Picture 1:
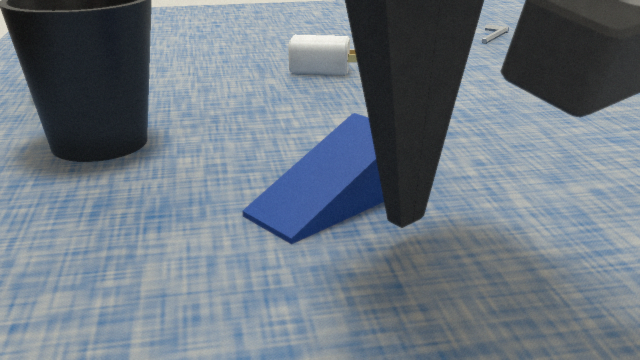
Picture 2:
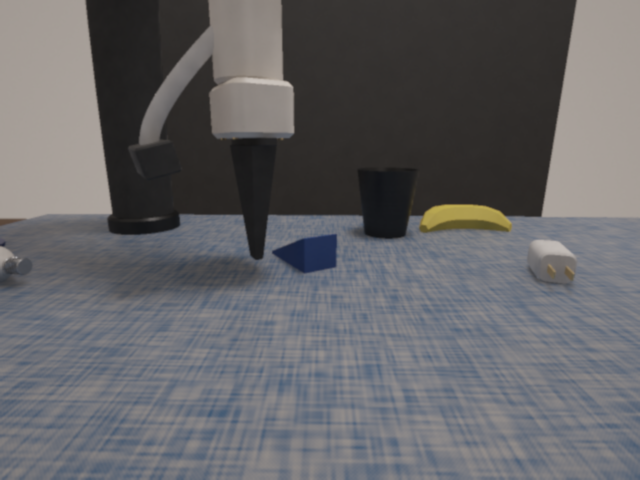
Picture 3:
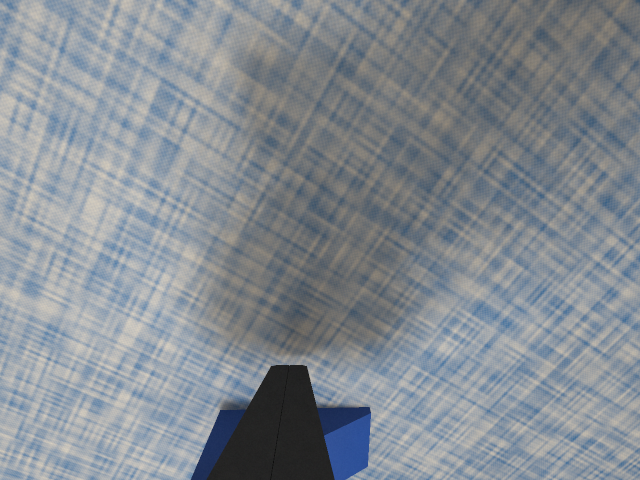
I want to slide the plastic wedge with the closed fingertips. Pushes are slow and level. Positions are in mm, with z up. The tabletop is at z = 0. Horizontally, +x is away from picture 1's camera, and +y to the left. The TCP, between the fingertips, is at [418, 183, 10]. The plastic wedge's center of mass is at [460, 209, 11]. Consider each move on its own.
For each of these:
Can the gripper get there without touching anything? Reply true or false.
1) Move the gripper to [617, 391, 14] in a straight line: false
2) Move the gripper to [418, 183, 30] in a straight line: true
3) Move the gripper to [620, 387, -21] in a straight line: false
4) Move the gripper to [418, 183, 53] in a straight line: true
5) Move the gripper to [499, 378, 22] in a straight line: false
